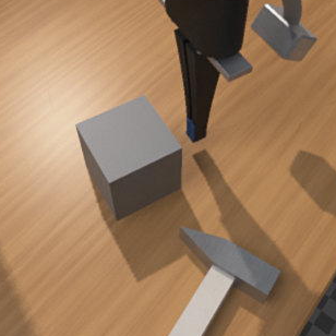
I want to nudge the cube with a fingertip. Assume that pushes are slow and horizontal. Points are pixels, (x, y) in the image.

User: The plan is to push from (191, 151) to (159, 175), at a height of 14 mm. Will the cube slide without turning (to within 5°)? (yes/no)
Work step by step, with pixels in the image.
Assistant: In the image, it goes mostly left.
The center of mass is at (130, 157). Projected to the push's height, it's at (132, 168).
The push's line passes below the center of mass.
Pushing left, below the center of mass, turns it clockwise.
Answer: no
